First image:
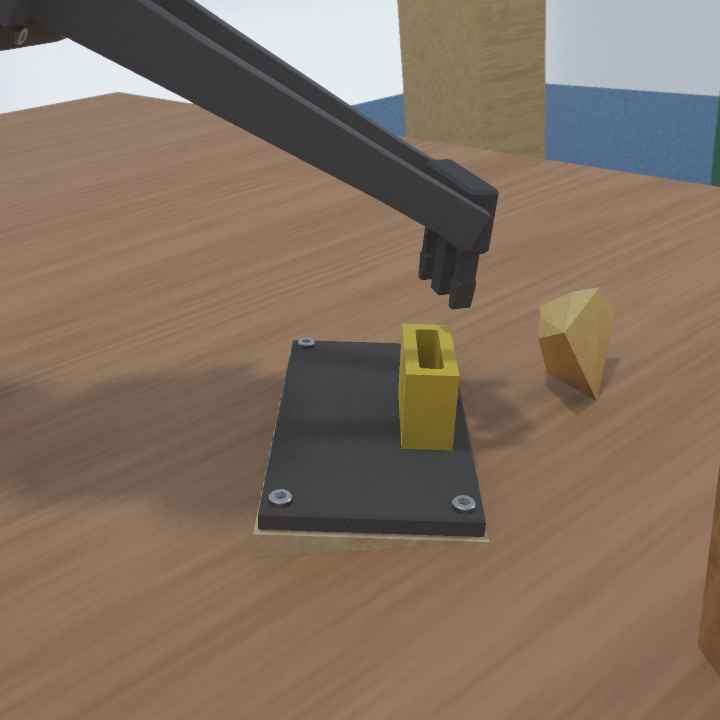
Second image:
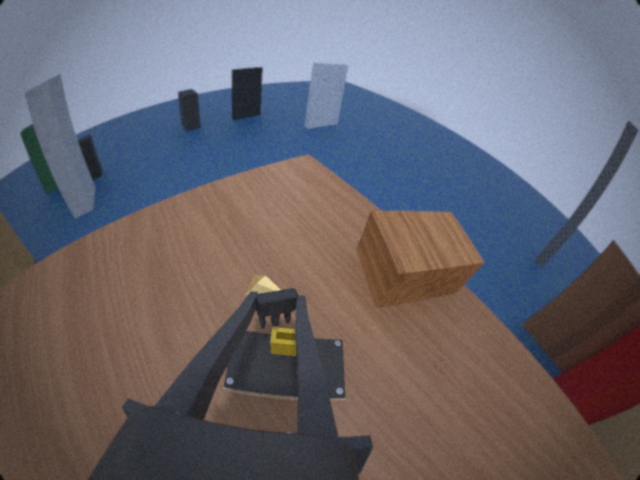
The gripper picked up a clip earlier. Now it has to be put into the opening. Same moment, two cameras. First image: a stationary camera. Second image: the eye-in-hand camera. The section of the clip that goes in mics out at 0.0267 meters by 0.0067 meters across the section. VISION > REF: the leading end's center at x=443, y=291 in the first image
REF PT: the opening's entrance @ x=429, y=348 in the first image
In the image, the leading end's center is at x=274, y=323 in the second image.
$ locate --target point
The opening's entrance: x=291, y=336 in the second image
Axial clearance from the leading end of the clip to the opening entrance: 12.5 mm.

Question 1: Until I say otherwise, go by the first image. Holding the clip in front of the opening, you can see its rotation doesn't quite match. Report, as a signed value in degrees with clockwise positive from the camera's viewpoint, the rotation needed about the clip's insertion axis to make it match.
+23 degrees
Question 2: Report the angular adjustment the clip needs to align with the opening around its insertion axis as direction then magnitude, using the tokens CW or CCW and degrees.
CW 23
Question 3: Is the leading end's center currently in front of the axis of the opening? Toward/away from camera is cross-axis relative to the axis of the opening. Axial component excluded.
No
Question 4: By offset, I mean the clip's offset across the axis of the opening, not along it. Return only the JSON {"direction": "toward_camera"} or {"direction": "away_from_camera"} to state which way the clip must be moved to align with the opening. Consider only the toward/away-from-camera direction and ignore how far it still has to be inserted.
{"direction": "toward_camera"}
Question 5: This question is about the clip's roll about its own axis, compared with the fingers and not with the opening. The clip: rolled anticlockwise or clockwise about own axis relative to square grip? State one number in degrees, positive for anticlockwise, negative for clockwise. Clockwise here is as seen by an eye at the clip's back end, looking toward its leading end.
23
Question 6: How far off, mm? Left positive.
-3.1 mm
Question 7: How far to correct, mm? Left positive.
3.1 mm
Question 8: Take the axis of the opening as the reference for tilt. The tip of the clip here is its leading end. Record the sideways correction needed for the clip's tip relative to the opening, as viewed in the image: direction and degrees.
Right, 4°
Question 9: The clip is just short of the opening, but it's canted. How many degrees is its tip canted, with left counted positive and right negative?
+4°
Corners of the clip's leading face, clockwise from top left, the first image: x=417, y=276, x=435, y=275, x=471, y=307, x=451, y=309
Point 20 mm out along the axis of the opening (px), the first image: x=433, y=287
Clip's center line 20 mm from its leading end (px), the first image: x=452, y=231
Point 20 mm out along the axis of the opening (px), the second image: x=293, y=325
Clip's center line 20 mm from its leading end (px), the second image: x=276, y=309
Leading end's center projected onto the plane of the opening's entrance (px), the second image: x=274, y=330
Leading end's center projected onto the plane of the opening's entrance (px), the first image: x=440, y=327
